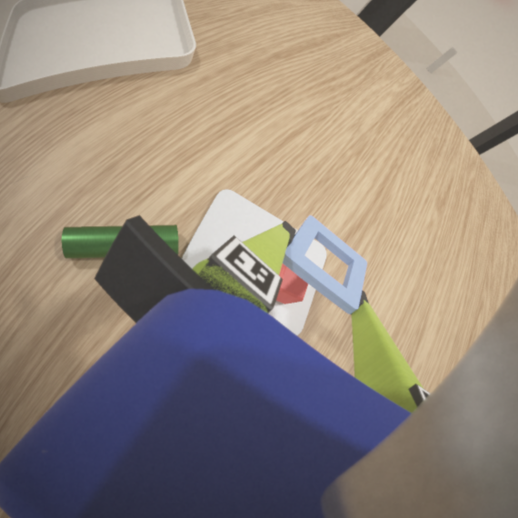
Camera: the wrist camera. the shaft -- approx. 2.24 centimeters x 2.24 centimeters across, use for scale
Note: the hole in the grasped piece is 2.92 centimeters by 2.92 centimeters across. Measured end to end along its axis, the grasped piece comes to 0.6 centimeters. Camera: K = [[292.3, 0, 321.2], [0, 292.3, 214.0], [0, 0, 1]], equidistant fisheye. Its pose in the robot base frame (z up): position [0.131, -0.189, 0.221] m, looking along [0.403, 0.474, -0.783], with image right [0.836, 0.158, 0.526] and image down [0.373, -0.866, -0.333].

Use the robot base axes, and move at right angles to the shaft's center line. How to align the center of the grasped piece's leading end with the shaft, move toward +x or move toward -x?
+x
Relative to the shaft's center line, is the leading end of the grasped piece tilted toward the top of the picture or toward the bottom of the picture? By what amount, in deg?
Down, 20°
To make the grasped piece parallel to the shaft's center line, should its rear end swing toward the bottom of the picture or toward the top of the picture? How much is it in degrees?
Down, 20°
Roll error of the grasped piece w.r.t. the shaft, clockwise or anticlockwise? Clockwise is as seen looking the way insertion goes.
Clockwise
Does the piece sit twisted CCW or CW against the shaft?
It sits twisted 16° CW.
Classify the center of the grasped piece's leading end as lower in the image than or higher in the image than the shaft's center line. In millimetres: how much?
Higher, 4 mm
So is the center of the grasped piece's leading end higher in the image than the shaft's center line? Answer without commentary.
Yes
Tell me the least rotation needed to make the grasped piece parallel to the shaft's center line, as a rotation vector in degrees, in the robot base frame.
[27, -4, 0]
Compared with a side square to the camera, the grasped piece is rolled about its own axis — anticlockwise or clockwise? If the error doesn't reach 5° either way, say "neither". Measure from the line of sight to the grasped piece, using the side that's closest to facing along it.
Anticlockwise
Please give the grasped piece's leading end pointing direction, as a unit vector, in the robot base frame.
[-0.07, -0.46, -0.89]
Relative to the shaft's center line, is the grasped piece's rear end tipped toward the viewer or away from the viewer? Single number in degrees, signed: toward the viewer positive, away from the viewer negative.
-19
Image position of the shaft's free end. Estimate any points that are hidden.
[295, 280]
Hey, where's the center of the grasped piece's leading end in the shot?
[325, 264]
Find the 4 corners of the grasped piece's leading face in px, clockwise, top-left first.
[304, 220], [361, 266], [350, 316], [277, 259]
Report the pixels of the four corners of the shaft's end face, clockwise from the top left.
[288, 262], [310, 274], [302, 298], [279, 286]
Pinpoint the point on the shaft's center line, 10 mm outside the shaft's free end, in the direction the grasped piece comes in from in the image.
[302, 278]
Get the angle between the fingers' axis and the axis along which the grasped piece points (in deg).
71°
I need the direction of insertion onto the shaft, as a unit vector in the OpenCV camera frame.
[-0.53, 0.33, 0.78]
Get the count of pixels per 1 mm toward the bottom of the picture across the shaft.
1.4
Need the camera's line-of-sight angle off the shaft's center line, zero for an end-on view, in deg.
28°
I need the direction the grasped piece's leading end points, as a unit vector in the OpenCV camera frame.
[-0.60, 0.66, 0.45]
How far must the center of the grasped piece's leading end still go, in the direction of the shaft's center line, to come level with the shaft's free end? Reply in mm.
42 mm
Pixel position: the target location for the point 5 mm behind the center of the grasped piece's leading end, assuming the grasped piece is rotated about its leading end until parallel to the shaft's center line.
[330, 262]
